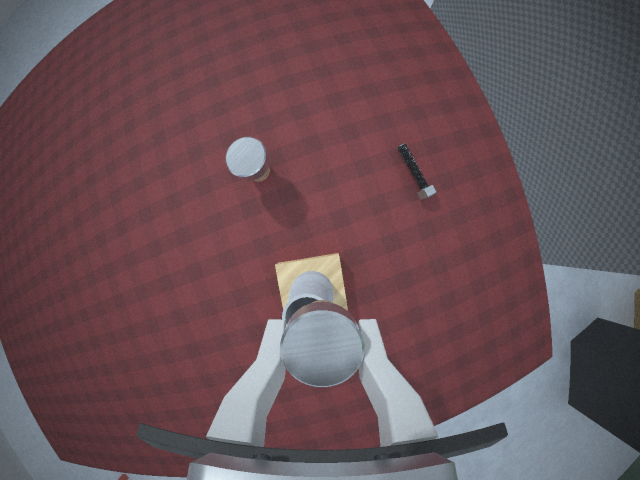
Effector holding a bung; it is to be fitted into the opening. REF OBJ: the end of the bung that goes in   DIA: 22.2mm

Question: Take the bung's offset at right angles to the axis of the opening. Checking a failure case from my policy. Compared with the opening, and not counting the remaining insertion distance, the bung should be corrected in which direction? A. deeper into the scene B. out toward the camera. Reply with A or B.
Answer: A

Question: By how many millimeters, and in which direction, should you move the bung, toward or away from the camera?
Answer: 0.9 mm away from the camera

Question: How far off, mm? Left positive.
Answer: -7.7 mm
